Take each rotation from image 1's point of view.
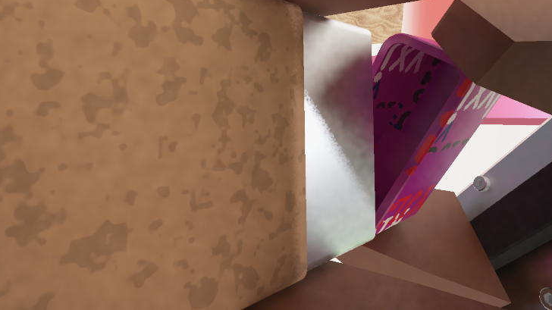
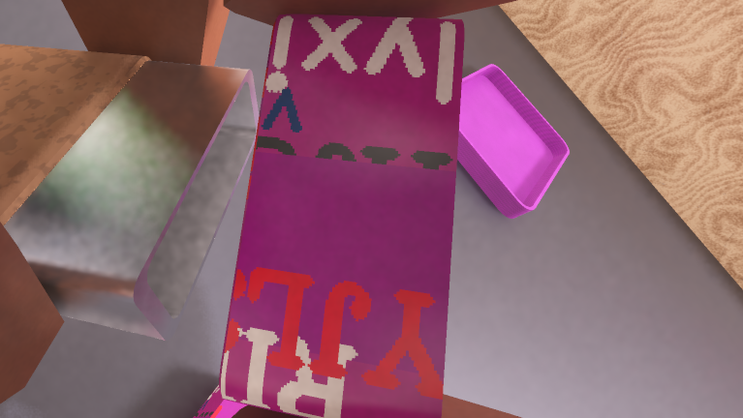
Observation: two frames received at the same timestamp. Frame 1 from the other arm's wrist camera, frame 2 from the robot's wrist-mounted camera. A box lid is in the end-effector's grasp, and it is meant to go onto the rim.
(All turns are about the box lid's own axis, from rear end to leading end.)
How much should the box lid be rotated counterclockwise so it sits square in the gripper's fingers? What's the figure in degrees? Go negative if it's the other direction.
-10
